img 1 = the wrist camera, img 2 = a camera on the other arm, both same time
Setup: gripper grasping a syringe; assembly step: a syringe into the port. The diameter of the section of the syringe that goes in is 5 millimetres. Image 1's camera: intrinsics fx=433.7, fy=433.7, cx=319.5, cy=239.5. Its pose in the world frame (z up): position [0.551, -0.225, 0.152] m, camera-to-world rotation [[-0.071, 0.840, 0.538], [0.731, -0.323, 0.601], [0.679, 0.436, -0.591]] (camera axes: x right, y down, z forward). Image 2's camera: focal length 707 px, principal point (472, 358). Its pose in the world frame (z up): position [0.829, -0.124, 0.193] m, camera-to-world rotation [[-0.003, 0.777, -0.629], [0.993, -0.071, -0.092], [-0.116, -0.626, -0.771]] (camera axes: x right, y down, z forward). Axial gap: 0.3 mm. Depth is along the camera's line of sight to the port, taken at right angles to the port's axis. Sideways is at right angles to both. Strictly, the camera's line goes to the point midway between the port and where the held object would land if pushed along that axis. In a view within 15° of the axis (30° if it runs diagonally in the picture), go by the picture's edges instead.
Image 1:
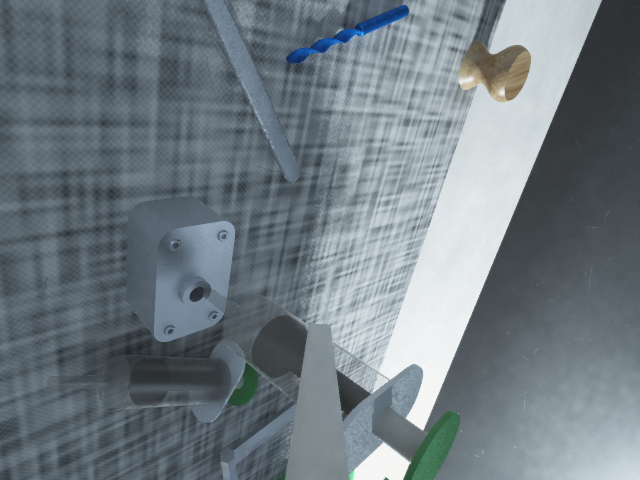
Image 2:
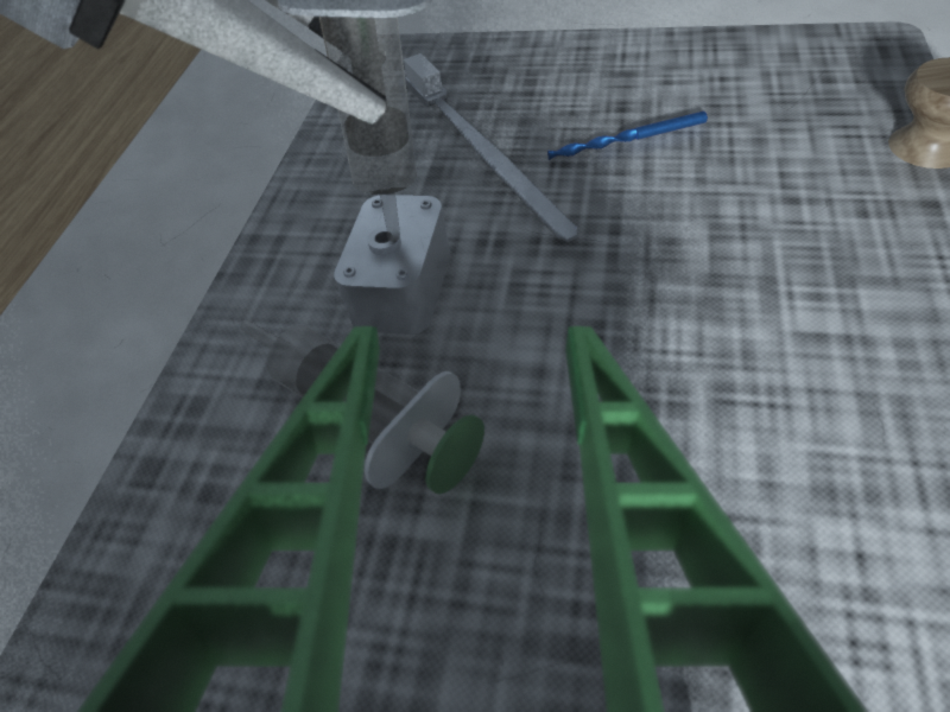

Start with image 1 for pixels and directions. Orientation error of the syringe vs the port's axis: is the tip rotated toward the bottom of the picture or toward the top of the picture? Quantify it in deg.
5° down

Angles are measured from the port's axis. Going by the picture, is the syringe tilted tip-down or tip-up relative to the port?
tip-down

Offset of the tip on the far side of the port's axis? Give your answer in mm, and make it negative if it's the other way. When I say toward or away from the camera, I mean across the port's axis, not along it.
2.6

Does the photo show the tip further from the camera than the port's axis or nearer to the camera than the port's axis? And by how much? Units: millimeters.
2.6 mm further
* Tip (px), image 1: (207, 292)
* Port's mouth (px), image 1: (197, 294)
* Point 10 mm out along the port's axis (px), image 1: (212, 309)
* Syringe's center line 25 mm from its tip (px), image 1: (252, 325)
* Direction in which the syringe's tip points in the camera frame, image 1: [-0.73, -0.36, 0.58]
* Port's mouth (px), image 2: (383, 237)
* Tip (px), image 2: (394, 237)
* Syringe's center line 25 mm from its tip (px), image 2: (383, 170)
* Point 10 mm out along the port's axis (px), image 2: (376, 213)
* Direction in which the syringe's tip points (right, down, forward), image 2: [0.05, 0.68, 0.73]
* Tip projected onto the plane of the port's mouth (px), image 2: (394, 238)
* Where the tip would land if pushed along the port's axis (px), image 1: (207, 292)

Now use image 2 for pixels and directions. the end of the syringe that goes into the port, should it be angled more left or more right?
right

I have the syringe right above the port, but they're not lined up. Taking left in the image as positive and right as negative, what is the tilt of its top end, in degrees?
-5°
